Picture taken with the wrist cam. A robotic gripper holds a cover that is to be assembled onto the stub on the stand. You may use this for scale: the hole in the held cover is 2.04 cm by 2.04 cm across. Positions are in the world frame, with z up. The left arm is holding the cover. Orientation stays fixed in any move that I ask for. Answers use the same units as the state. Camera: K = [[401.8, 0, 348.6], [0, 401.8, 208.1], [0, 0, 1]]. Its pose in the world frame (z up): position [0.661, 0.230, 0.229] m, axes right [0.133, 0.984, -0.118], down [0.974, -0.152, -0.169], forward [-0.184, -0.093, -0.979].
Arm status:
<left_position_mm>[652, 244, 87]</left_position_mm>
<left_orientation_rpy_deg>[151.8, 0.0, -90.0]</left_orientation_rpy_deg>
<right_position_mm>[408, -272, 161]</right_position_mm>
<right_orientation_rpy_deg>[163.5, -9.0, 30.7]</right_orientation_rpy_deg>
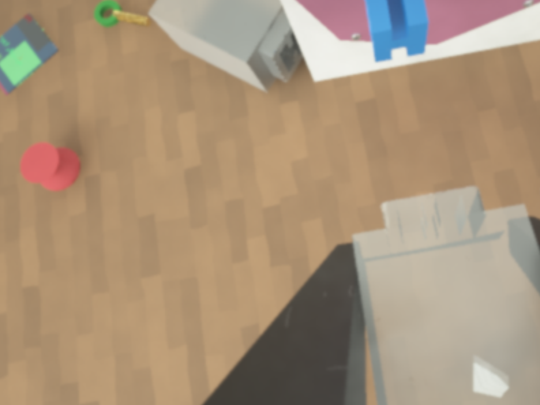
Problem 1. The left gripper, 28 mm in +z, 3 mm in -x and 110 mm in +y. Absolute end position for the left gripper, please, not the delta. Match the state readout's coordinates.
[649, 354, 115]
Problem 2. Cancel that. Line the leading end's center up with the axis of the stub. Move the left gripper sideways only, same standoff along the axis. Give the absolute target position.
[652, 244, 93]
